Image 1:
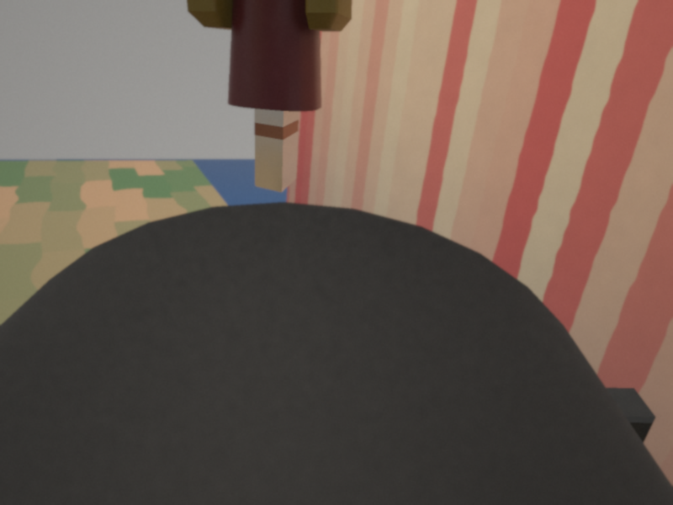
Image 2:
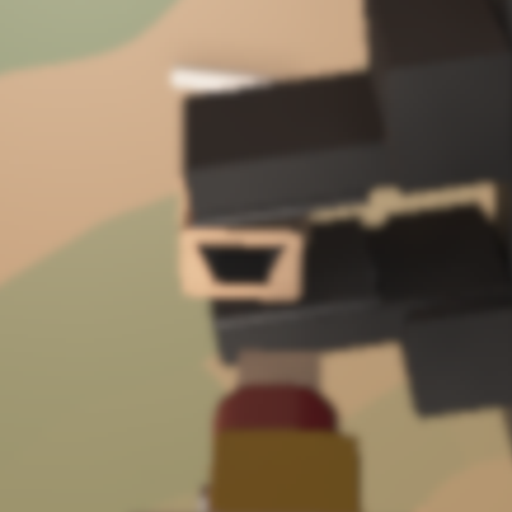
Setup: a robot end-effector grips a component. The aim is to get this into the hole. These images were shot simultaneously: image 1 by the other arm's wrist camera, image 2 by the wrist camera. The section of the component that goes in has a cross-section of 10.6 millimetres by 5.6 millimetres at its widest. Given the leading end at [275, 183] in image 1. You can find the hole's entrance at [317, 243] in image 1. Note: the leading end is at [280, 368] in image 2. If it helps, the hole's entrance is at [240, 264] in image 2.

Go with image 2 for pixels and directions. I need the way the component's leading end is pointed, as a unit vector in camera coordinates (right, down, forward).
[0.02, -0.60, 0.80]
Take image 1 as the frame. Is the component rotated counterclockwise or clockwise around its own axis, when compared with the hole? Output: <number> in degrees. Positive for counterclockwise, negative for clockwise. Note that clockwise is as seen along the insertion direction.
0
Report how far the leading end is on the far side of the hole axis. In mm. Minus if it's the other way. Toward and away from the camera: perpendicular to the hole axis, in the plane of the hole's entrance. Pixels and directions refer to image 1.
-4.2
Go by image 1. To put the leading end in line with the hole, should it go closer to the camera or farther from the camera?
Farther
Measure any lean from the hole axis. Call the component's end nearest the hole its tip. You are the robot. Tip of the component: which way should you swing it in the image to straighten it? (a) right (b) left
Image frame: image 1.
a
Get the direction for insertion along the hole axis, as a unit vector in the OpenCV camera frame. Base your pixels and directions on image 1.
[-0.02, 0.92, 0.39]
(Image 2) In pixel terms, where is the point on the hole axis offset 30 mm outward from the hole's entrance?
[224, 405]
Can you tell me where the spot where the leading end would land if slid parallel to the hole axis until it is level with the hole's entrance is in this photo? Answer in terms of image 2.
[284, 308]
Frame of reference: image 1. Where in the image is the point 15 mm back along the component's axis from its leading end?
[276, 99]
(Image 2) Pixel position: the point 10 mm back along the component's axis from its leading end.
[277, 415]
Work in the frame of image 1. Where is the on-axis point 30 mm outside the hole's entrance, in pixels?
[318, 89]
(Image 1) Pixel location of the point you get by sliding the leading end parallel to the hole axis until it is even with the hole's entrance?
[277, 251]
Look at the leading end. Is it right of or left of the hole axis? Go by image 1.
Left
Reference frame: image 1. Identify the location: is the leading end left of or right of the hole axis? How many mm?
8.1 mm left
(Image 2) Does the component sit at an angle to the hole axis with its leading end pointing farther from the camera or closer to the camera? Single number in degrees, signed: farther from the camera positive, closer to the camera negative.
2
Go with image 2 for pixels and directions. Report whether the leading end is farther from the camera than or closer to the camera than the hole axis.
Farther
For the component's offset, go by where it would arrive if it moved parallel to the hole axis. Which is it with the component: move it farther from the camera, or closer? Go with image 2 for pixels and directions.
Move it closer to the camera, 6.5 mm.
